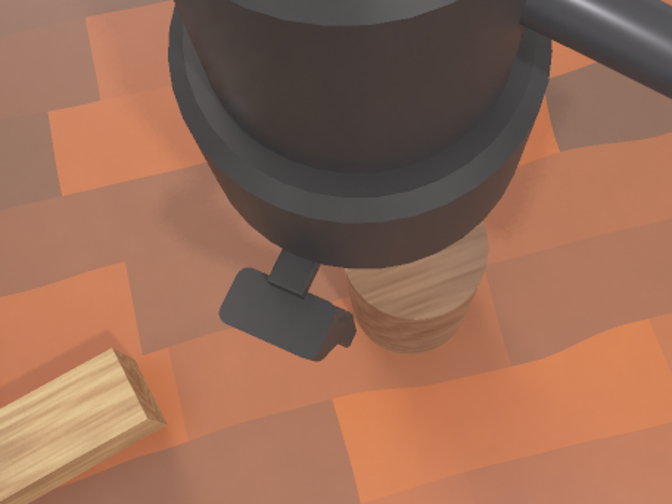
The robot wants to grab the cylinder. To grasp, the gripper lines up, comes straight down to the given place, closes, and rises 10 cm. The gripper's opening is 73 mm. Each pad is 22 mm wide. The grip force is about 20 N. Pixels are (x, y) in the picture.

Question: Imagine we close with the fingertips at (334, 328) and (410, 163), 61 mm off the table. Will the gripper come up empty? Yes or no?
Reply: No
